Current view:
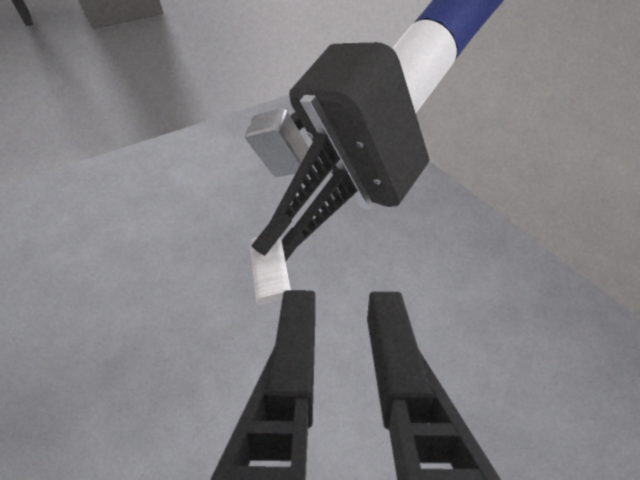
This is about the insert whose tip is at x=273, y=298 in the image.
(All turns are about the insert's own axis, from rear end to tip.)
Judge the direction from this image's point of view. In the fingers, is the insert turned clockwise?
yes
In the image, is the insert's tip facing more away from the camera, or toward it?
toward
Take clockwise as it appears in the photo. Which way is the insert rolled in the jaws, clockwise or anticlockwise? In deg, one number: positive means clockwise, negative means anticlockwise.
18.4
